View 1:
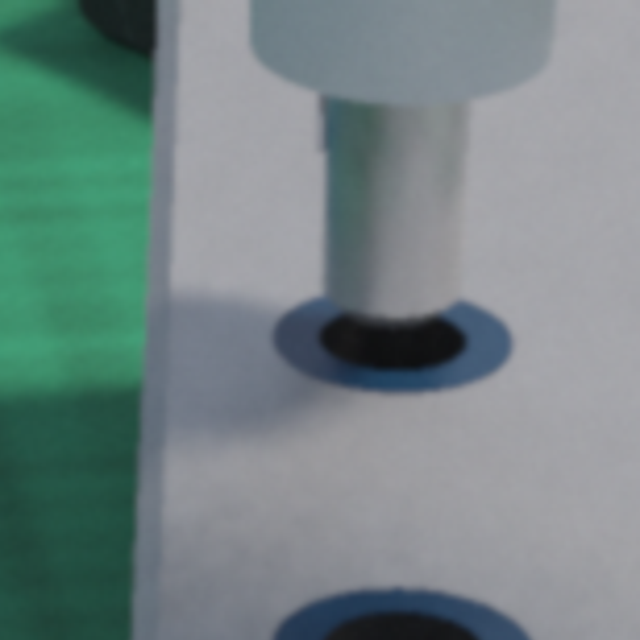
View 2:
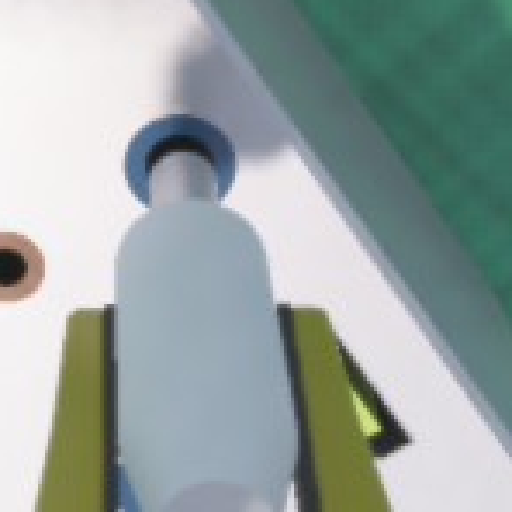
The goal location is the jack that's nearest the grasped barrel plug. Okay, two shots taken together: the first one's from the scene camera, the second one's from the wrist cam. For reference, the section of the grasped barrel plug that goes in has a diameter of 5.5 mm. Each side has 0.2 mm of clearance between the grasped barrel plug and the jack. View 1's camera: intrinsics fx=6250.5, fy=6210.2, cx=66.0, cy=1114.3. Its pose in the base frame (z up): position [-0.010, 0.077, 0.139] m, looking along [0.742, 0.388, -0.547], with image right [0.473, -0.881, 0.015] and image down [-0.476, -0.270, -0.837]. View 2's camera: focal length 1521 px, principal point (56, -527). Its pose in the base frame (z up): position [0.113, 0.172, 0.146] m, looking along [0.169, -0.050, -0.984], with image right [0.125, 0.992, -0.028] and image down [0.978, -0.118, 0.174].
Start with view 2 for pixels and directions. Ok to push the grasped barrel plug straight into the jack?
Yes. It's lined up and straight, so slide it straight in.
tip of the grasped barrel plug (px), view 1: (390, 305)
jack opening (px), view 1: (392, 340)
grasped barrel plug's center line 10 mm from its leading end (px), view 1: (400, 67)
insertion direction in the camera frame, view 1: [-0.02, 0.84, 0.55]
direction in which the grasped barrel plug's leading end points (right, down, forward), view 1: [-0.01, 0.84, 0.54]
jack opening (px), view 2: (179, 165)
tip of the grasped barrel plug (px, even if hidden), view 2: (182, 176)
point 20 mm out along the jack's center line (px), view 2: (194, 343)
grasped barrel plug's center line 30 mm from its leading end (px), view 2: (211, 477)
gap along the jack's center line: 1.5 mm
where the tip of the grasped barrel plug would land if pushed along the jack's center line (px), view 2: (181, 165)
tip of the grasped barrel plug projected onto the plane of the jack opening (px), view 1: (389, 340)
